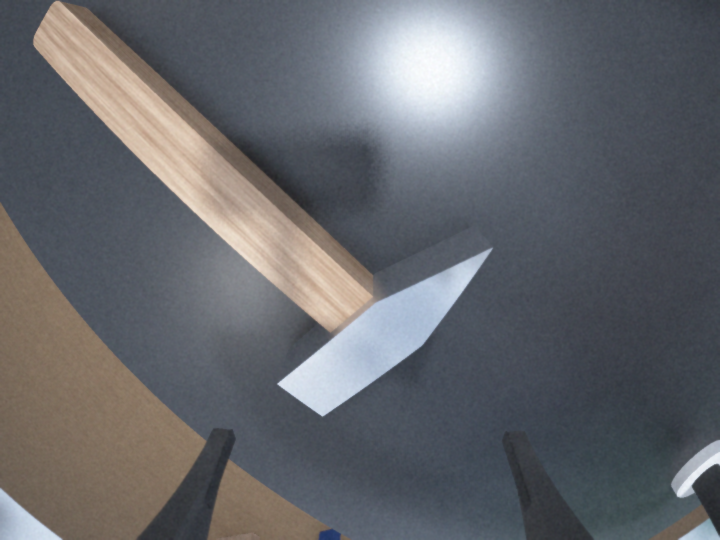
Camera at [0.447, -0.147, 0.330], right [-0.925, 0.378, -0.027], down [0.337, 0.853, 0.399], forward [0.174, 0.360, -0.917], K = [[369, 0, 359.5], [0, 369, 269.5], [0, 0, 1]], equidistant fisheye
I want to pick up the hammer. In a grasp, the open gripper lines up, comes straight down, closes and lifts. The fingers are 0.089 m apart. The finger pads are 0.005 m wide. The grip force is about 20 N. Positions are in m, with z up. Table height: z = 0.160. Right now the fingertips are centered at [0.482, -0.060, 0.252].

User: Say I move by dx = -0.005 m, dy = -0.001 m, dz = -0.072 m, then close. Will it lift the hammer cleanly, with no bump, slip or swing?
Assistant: No.
